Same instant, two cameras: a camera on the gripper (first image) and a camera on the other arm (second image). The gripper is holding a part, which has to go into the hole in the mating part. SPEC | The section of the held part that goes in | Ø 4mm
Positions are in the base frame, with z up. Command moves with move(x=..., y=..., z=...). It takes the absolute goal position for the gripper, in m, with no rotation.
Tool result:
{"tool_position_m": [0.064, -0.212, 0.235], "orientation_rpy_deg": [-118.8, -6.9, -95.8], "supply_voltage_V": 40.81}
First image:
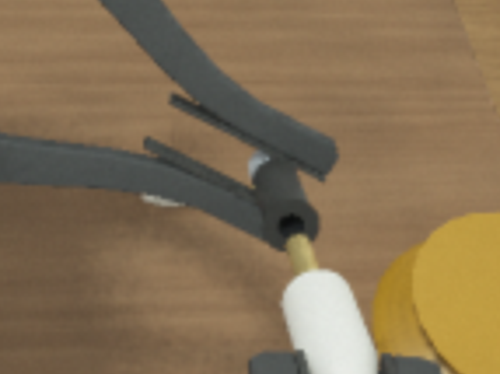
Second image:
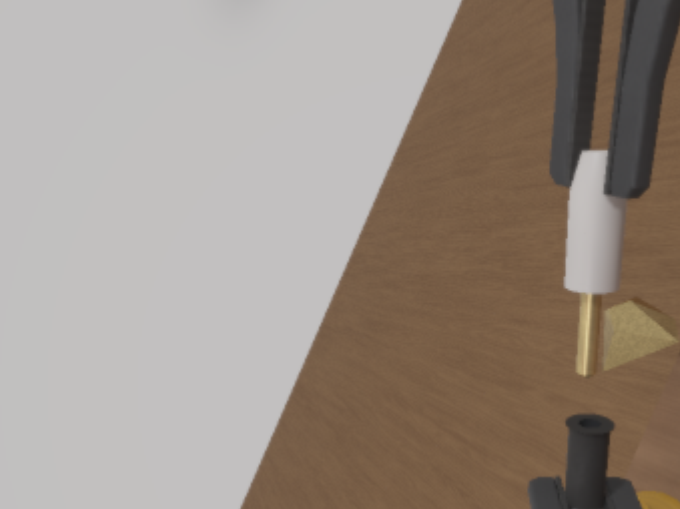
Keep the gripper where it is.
move(x=0.064, y=-0.212, z=0.235)
